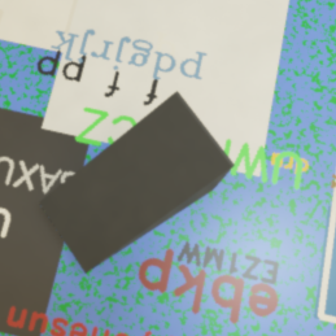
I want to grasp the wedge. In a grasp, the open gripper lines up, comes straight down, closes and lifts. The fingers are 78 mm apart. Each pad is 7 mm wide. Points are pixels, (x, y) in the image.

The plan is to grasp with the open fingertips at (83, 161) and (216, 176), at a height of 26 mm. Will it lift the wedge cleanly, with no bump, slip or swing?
No.
